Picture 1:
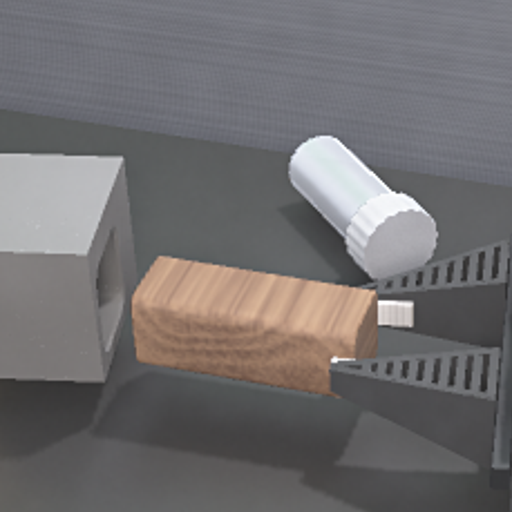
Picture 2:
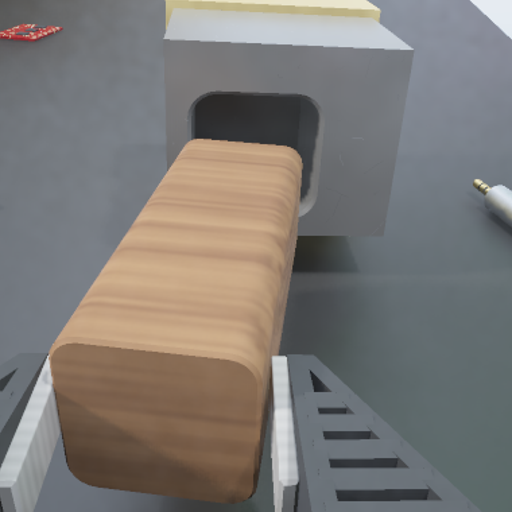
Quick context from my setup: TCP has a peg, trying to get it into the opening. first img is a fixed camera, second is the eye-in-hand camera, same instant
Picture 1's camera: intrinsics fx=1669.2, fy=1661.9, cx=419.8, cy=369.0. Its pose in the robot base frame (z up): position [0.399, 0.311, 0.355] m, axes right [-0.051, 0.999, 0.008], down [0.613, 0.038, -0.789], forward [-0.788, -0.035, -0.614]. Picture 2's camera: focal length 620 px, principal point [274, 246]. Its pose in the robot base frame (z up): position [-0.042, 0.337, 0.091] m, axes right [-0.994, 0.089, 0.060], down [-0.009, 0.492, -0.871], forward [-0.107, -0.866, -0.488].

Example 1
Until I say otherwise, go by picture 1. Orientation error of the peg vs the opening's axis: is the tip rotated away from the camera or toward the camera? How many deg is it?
away, 9°
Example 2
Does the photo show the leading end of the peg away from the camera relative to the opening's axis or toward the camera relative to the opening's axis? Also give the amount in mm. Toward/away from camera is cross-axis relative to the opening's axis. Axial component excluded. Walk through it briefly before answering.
Picture 1: tip at [148, 308], opening at [110, 288]
Picture 2: tip at [241, 197], opening at [254, 158]
Let g be the gap along the axis, d the offset away from picture 1's camera, and s the offset downward in picture 1
s ≈ 6.3 mm
In picture 1 it looks 12.7 mm out along the axis: 0.98 g + 0.22 d = 12.7
In picture 2 it looks -4.8 mm across the axis (right is positive): 0.68 d - 0.74 s = -4.8
Solving: g = 13.0 mm, d = -0.2 mm
Answer: toward, 0.2 mm
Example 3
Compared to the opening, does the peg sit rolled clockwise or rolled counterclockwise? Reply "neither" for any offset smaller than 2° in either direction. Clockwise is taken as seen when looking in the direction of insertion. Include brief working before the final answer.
Across its tip, its midline runs from [145, 275] to [152, 341]
Matched to the opening, that would run from [145, 275] to [151, 341]
So it's rolled about 1° counterclockwise
Answer: neither
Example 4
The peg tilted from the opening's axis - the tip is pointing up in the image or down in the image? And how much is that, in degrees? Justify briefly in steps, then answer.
Tip at [148, 308]
50 mm back along its center line: [291, 333]
If it were straight, that would be at [297, 314]
The difference has a component of 18.6 px down in the image
At about 3.0 px/mm, that's 18.6 / 3.0 = 6.2 mm
Its back end leans asin(6.2 / 50) = 7° that way, so its tip points up in the image
Answer: up, 7°
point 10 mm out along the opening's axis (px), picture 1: [140, 289]
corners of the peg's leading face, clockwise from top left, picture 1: [160, 252], [166, 317], [137, 365], [129, 299]
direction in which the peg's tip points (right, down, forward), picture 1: [-0.97, -0.17, 0.18]
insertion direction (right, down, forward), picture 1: [-1.00, -0.04, 0.03]
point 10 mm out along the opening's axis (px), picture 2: [257, 174]
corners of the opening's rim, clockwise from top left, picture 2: [190, 94], [323, 98], [311, 216], [191, 214]
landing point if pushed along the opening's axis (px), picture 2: [239, 176]
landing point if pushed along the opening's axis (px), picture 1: [110, 307]
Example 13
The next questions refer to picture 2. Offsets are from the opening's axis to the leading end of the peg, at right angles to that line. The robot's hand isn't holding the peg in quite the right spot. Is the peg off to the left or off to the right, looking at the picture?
It's off to the left.
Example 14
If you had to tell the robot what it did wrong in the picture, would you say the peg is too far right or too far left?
I'd say it's too far left.
